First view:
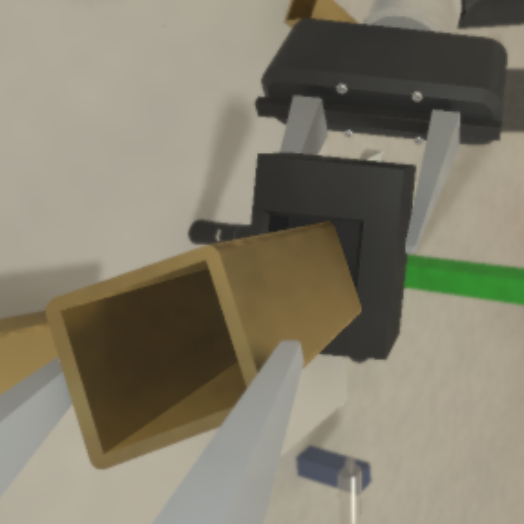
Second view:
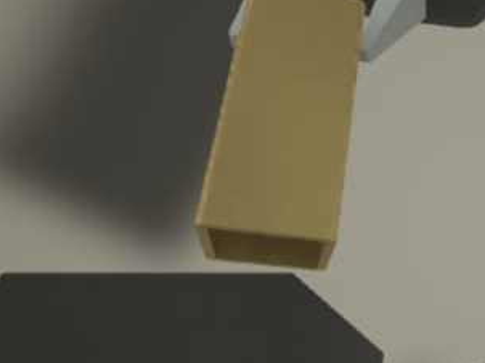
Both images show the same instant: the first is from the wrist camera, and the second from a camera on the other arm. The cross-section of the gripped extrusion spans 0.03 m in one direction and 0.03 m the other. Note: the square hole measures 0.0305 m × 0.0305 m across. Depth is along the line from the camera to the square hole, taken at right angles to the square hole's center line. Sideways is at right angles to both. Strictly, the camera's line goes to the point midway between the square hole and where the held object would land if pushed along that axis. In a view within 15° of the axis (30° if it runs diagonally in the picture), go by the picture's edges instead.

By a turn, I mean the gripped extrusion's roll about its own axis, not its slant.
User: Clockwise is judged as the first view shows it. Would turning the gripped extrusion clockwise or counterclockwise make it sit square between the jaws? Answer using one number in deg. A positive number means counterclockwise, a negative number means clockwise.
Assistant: -19
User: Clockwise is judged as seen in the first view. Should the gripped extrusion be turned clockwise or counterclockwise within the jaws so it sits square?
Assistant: clockwise
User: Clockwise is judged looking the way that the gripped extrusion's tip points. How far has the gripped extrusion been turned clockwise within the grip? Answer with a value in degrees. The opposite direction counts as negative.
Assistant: -19
